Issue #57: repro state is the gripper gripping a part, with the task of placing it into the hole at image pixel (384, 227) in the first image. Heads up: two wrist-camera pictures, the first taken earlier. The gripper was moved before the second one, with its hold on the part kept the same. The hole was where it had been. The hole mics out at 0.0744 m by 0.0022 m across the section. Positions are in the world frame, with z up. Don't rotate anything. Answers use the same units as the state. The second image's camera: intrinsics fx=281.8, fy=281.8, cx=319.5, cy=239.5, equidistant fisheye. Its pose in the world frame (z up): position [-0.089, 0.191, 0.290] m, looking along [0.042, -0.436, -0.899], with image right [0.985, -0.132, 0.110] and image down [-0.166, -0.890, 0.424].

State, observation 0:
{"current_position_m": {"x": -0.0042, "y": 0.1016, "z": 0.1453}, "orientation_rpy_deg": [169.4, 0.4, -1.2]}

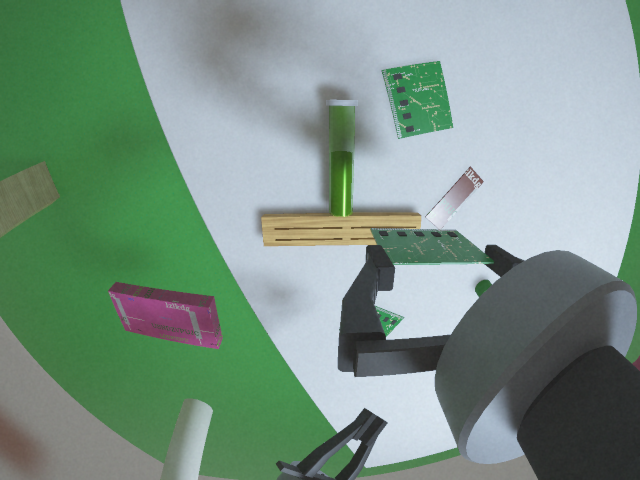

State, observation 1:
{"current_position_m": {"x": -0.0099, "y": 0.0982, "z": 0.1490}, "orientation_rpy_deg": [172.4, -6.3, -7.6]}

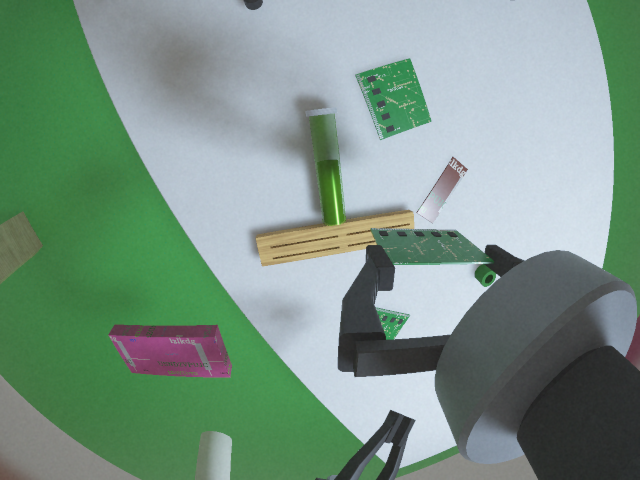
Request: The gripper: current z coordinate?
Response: 0.1490 m

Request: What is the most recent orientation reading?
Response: [172.4, -6.3, -7.6]

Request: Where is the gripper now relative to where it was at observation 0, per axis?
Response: {"x": -0.0057, "y": -0.0034, "z": 0.0037}

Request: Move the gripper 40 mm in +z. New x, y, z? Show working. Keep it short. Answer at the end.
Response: Now at {"x": -0.0099, "y": 0.0982, "z": 0.1490}
Move by {"x": 0.0000, "y": 0.0000, "z": 0.0400}
x: -0.0099 + 0.0000 = -0.0099
y: 0.0982 + 0.0000 = 0.0982
z: 0.1490 + 0.0400 = 0.1890
Answer: {"x": -0.0099, "y": 0.0982, "z": 0.1890}
